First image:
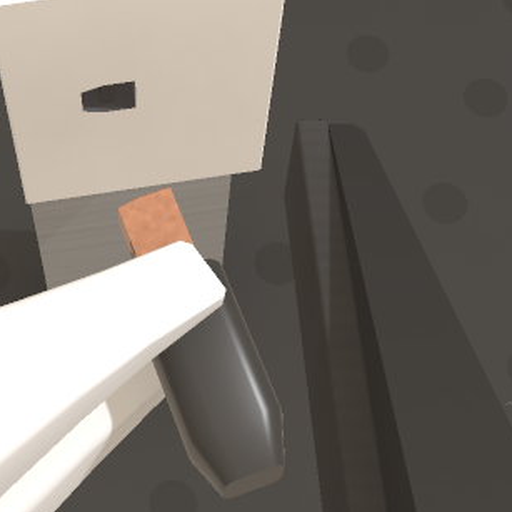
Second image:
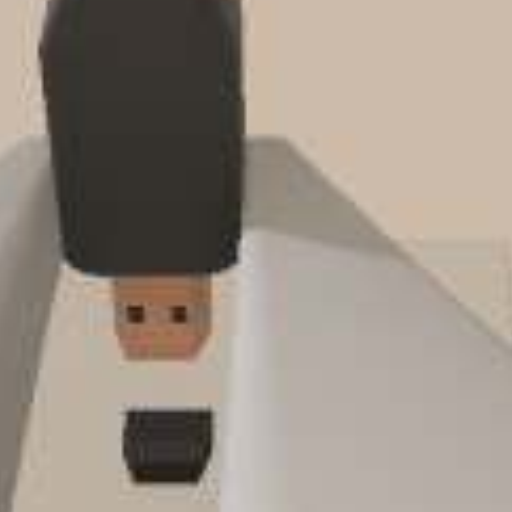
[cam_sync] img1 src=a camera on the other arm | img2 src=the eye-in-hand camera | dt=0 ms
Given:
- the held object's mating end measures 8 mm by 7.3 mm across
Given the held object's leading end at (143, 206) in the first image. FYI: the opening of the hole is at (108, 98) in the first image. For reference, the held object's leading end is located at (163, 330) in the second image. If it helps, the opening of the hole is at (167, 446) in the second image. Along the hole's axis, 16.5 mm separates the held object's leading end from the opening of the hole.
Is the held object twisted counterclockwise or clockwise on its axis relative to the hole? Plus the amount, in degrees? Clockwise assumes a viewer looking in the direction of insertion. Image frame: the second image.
0°
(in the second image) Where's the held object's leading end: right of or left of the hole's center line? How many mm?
0.8 mm right
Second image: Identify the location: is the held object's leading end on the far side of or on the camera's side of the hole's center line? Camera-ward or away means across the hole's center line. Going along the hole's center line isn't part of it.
Far side
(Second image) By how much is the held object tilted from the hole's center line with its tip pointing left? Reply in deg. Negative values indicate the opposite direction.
1
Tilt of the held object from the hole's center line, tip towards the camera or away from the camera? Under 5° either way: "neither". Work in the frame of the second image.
Towards
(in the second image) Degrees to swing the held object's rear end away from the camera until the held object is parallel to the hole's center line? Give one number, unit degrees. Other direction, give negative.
-11
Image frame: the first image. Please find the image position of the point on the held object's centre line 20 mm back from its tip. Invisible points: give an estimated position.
(198, 342)
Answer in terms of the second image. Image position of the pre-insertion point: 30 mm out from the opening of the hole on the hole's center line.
(146, 262)
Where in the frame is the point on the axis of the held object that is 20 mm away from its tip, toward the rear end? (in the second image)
(151, 153)
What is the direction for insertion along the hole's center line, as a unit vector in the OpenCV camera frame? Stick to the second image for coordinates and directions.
[0.00, 0.65, 0.76]
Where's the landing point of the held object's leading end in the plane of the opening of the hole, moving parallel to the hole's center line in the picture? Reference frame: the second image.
(173, 424)
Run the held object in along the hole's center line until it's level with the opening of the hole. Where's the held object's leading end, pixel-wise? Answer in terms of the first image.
(125, 97)
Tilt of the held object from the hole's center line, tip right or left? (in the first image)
Left
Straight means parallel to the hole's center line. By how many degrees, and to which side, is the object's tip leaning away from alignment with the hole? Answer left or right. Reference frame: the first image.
11 degrees, left
